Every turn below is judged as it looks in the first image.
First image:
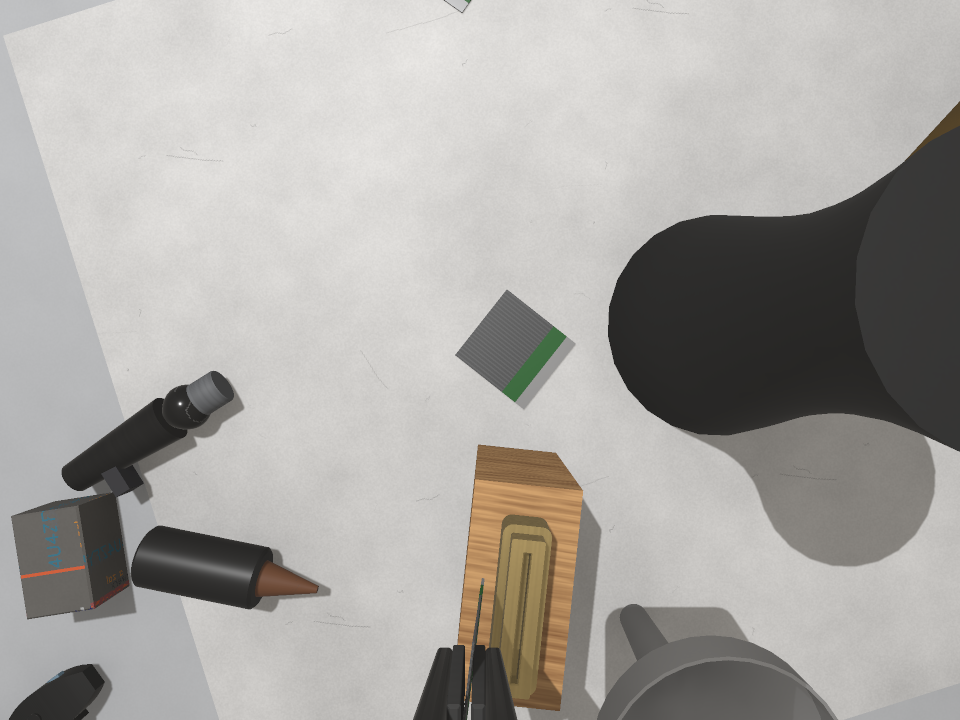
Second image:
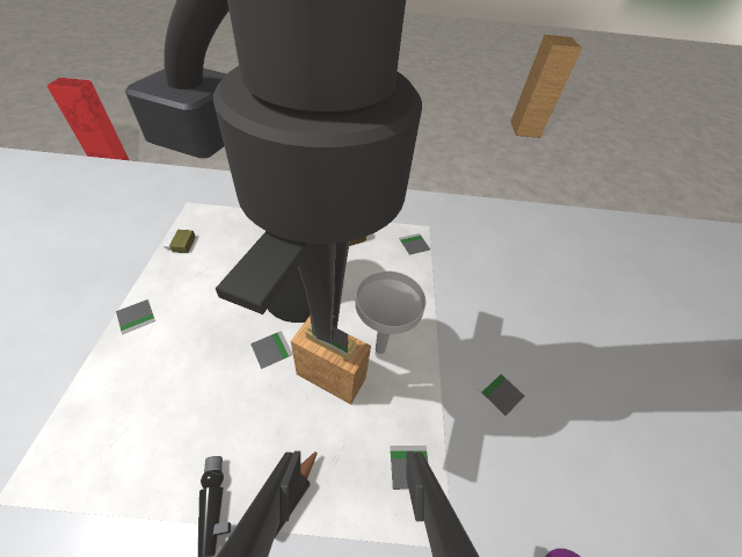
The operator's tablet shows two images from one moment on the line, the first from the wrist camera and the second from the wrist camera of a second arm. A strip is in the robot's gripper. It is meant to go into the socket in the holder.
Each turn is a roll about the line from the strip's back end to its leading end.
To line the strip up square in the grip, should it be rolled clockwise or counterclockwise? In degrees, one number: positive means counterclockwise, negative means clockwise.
+7
